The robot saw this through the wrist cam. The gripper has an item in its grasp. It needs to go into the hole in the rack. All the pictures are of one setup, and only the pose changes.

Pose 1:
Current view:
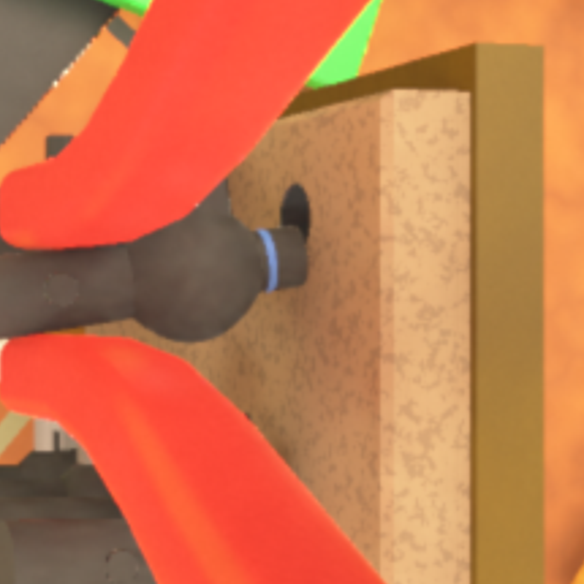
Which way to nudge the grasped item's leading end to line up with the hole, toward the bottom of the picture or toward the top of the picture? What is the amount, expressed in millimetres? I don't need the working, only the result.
up, 3.6 mm
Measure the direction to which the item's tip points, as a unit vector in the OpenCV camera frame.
[0.98, -0.14, 0.11]

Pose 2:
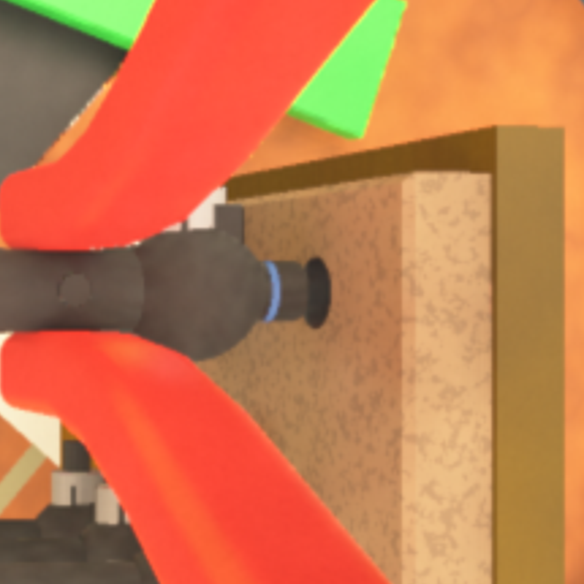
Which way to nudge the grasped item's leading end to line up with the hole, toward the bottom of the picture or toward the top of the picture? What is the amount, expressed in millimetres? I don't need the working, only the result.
down, 0.2 mm
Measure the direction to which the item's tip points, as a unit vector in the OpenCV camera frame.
[0.97, 0.00, 0.24]

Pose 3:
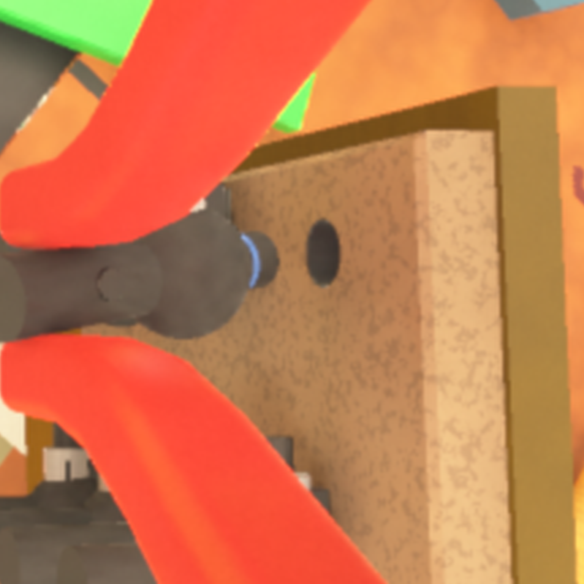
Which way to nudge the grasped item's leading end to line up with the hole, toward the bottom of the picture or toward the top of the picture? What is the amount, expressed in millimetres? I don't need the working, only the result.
up, 0.5 mm
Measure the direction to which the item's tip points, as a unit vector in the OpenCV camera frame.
[0.80, -0.12, 0.58]

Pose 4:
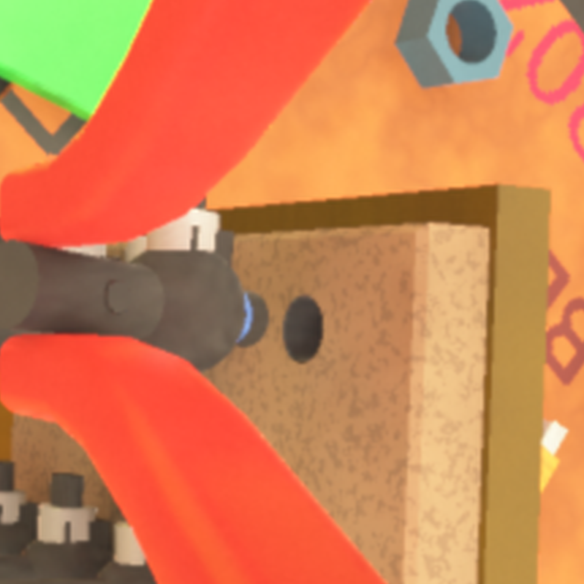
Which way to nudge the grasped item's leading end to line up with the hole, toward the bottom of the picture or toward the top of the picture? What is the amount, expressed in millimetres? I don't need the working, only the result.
down, 0.8 mm
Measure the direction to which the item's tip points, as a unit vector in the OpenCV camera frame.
[0.75, 0.10, 0.65]
